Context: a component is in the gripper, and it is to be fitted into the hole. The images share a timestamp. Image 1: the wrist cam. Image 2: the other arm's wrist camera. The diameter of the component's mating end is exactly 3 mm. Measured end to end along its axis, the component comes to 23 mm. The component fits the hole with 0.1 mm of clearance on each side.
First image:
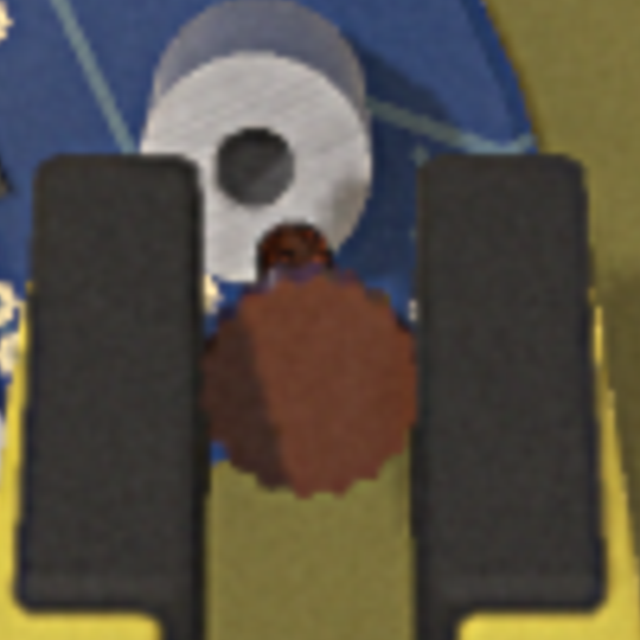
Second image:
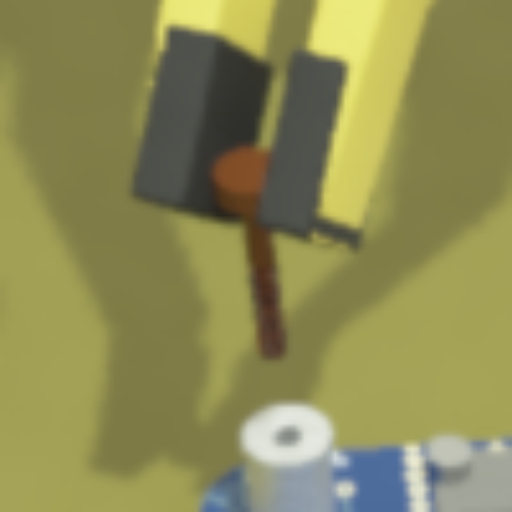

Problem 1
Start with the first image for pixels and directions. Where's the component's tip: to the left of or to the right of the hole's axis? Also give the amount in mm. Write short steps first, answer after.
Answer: Tip at (293, 258), hole at (254, 168)
Gap along the axis ≈ 9.8 mm
Pushed straight in, it lands at (294, 205)
Its miss has a component of 39.7 px to the right
Scale that way ≈ 25.29 px/mm
Offset = 39.7 / 25.29 = 1.6 mm
=> right, 1.6 mm
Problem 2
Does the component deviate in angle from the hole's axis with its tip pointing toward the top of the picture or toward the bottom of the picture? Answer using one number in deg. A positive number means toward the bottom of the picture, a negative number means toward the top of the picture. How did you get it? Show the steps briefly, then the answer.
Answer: Tip at (293, 258)
20 mm back along its center line: (308, 370)
If it were straight, that would be at (290, 388)
The difference has a component of 18.3 px toward the top of the picture
At about 30.24 px/mm, that's 18.3 / 30.24 = 0.6 mm
Its rear end leans asin(0.6 / 20) = 2° that way, so its tip points toward the bottom of the picture
=> +2
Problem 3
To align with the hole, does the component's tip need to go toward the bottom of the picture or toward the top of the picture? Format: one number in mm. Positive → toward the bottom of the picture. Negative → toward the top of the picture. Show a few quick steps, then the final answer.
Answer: Tip at (293, 258), hole at (254, 168)
Gap along the axis ≈ 9.8 mm
Pushed straight in, it lands at (294, 205)
Its miss has a component of 36.7 px toward the bottom of the picture
Scale that way ≈ 25.03 px/mm
Offset = 36.7 / 25.03 = 1.5 mm
=> -1.5
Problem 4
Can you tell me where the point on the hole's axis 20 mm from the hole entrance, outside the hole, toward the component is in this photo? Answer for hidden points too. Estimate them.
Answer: (247, 278)
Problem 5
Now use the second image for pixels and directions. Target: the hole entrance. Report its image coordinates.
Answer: (287, 434)
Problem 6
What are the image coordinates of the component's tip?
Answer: (273, 351)
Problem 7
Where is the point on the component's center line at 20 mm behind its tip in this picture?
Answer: (253, 193)
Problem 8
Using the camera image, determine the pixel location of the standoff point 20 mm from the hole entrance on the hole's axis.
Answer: (276, 284)
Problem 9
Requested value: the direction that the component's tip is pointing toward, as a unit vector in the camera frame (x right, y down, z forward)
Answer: [0.01, 0.67, 0.75]
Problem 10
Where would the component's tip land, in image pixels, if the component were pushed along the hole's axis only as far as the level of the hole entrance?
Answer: (278, 421)
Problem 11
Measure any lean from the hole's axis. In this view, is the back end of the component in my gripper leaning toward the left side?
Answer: Yes
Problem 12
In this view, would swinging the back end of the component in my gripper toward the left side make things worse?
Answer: Yes
